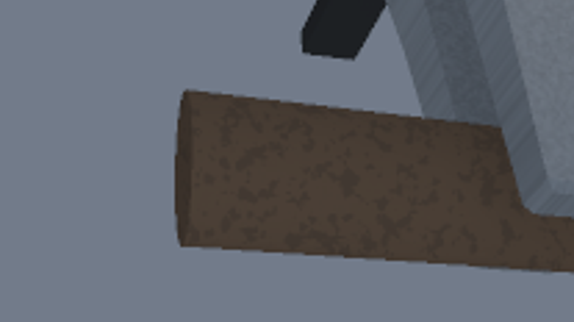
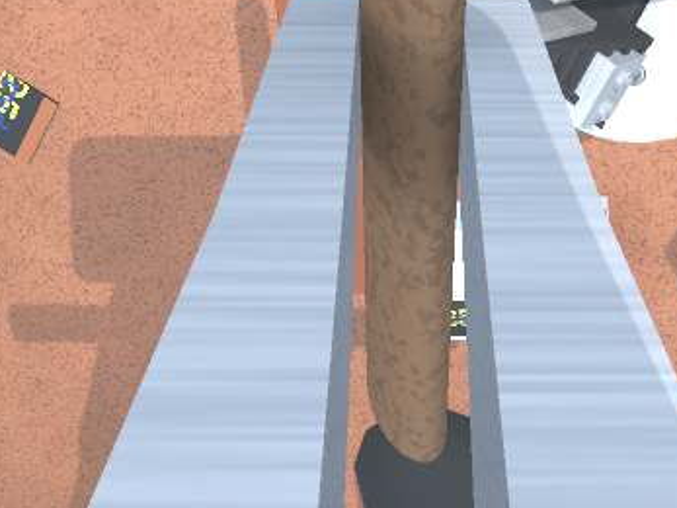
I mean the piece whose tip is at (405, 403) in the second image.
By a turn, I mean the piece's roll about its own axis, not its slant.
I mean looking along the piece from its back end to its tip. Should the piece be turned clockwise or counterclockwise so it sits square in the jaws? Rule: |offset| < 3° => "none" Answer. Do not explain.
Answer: Clockwise
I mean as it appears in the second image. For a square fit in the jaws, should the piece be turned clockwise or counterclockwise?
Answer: Clockwise
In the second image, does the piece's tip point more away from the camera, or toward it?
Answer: Away
